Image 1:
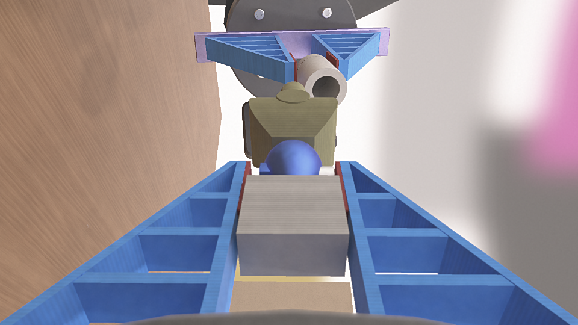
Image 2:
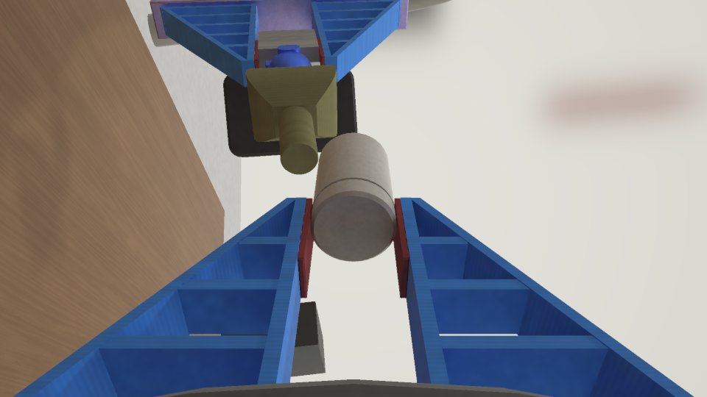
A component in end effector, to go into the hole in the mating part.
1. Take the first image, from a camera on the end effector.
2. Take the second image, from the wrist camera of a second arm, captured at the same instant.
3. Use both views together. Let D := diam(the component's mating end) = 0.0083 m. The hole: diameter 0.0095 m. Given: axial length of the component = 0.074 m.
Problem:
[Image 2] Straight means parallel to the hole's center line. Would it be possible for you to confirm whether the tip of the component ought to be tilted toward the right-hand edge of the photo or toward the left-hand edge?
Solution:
It ought to be tilted toward the left-hand edge.

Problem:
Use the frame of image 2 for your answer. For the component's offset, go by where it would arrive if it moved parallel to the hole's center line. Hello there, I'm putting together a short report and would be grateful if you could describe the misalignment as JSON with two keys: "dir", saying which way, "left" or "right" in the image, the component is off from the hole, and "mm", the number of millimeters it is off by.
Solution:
{"dir": "left", "mm": 11.6}

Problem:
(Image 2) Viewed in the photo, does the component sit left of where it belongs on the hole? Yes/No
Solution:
Yes

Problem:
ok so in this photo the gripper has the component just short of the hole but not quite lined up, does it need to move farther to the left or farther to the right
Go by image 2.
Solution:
farther to the right

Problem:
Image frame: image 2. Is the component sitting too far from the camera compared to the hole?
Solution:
Yes

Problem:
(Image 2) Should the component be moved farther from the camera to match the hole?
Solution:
No

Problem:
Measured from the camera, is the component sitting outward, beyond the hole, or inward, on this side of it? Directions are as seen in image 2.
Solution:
Outward

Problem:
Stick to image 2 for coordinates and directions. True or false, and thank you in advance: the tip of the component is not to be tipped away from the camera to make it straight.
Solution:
True

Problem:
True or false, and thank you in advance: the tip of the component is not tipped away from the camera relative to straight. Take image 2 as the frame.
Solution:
False
